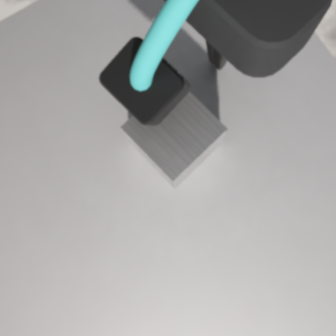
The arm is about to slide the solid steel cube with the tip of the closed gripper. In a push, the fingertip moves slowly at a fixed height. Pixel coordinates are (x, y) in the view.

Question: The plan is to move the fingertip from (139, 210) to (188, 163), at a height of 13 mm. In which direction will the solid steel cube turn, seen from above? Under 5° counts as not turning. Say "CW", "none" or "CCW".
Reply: CCW
